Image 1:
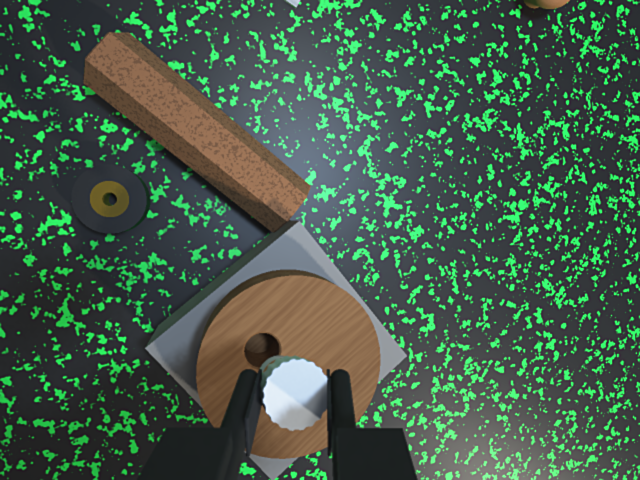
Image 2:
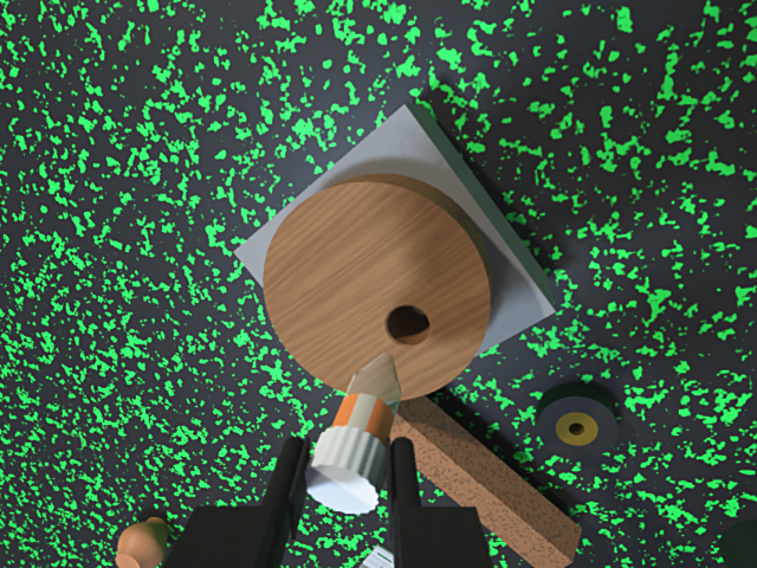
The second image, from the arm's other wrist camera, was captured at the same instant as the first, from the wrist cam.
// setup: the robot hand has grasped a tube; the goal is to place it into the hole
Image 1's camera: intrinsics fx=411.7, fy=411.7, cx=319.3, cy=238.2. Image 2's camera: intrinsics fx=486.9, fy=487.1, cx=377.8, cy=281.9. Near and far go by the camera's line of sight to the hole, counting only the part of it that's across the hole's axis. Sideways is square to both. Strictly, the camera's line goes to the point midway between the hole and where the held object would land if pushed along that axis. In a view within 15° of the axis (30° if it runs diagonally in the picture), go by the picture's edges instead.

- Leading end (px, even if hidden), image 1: (273, 372)
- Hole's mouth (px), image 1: (262, 350)
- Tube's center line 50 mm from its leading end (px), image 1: (293, 390)
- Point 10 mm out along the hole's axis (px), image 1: (264, 356)
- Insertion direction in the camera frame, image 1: [-0.23, -0.06, 0.97]
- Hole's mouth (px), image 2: (408, 326)
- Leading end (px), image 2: (387, 357)
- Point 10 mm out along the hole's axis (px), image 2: (403, 336)
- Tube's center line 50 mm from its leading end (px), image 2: (347, 468)
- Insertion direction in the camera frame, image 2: [0.24, -0.34, 0.91]
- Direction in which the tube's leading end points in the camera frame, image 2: [0.25, -0.55, 0.80]
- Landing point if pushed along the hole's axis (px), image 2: (402, 324)
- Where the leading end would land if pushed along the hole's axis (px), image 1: (266, 351)
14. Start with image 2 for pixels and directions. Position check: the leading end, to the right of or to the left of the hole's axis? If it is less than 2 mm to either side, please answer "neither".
Left
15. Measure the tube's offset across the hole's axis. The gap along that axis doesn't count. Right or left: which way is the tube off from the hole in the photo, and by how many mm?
Left, 2.6 mm
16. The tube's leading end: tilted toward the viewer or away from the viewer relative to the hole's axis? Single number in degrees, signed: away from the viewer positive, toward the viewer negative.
-13
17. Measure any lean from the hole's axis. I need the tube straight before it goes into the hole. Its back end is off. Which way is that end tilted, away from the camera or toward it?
Away from the camera.
